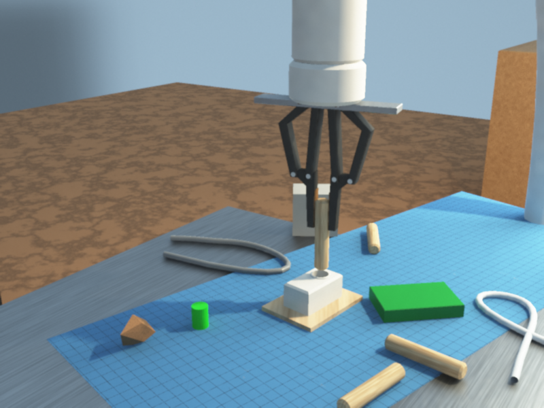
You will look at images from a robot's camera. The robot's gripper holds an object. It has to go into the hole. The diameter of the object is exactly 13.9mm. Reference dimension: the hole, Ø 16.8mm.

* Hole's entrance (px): (320, 273)
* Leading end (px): (321, 268)
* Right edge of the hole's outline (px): (328, 274)
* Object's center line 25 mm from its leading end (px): (321, 244)
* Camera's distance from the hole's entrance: 62.6 cm
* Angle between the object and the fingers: 1°
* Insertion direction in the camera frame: [0.00, 0.94, 0.33]
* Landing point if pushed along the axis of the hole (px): (321, 274)
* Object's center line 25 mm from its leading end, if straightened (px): (321, 244)
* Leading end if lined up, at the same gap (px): (320, 267)
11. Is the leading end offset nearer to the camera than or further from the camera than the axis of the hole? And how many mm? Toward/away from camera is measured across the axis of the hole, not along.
Can't tell exactly from this view: somewhere between 4.0 mm nearer and 6.0 mm further. I'd look again from closer, or from another side.
